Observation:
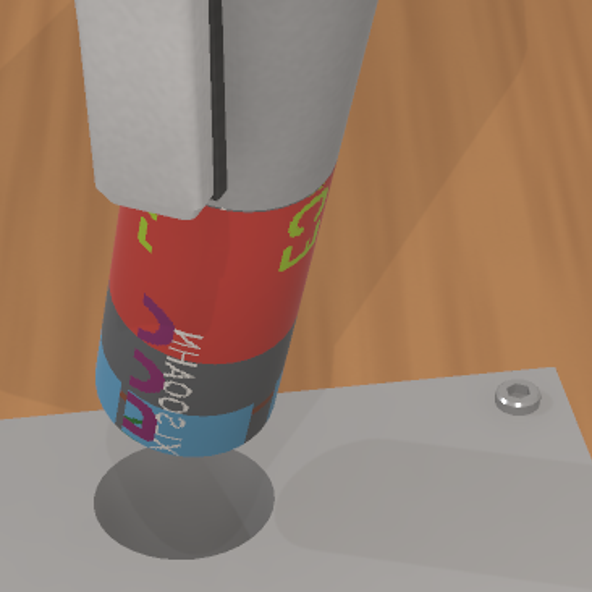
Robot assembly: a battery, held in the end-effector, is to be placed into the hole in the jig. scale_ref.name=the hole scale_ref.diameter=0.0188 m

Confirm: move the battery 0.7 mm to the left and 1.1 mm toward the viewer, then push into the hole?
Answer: Not yet. Swing the battery's rear end 8° to the left and 15° away from the viewer, pivoting on its tip. Then make that move, and slide it straight in.
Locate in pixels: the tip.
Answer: (185, 384)
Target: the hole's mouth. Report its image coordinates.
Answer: (184, 498)
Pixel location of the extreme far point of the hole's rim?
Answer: (181, 441)
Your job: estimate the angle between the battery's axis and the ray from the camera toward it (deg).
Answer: 38
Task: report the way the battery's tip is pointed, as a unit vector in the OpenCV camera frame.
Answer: [-0.14, 0.60, 0.79]
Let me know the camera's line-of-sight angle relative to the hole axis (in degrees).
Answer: 49
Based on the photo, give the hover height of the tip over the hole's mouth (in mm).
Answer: 14.1
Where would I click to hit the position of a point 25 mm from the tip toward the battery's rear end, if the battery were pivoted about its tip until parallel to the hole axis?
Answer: (176, 174)
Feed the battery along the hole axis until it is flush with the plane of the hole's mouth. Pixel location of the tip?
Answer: (190, 491)
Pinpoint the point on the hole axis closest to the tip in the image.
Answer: (179, 392)
